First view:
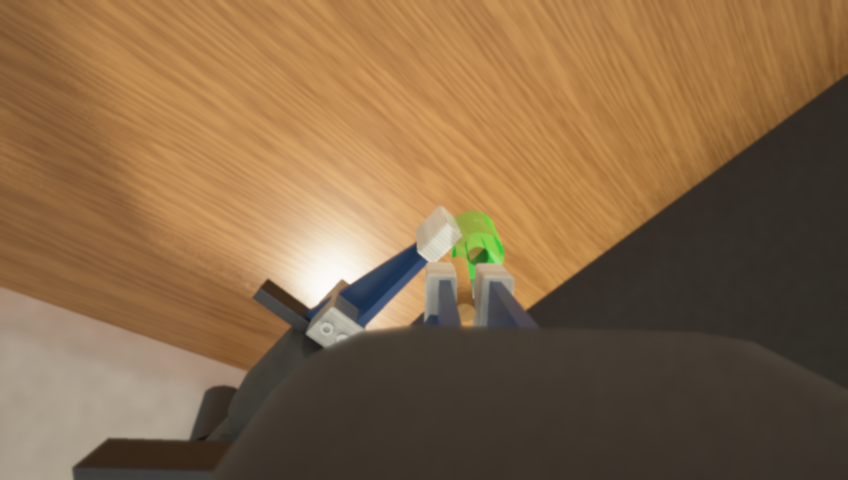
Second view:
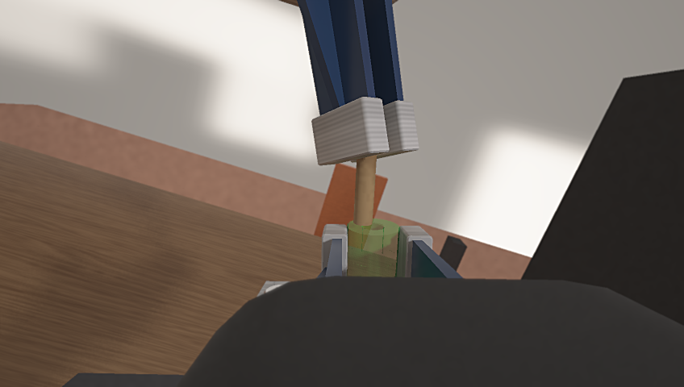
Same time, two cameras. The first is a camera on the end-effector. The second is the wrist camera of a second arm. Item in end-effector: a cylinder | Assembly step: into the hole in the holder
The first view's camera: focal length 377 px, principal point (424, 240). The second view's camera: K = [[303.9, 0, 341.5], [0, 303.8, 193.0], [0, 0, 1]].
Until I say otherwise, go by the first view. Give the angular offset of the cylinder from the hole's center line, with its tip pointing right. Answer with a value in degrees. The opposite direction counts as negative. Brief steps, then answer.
Tip at (458, 264)
20 mm back along its center line: (462, 294)
If it were straight, that would be at (462, 293)
The difference has a component of 0.7 px left
At about 3.1 px/mm, that's 0.7 / 3.1 = 0.2 mm
Its back end leans asin(0.2 / 20) = 1° that way, so its tip points right
=> 1
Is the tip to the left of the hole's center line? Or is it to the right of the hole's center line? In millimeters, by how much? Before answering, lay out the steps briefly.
Tip at (458, 264), hole at (478, 256)
Gap along the axis ≈ 3.4 mm
Pushed straight in, it lands at (457, 260)
Its miss has a component of 20.6 px left
Scale that way ≈ 2.65 px/mm
Offset = 20.6 / 2.65 = 7.8 mm
=> 7.8 mm left
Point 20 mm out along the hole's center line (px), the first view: (485, 283)
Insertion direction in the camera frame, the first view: [0.02, -0.41, 0.91]
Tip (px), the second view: (362, 222)
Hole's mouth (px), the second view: (373, 226)
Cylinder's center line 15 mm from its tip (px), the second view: (365, 181)
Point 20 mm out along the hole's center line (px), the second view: (375, 174)
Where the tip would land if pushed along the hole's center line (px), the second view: (362, 231)
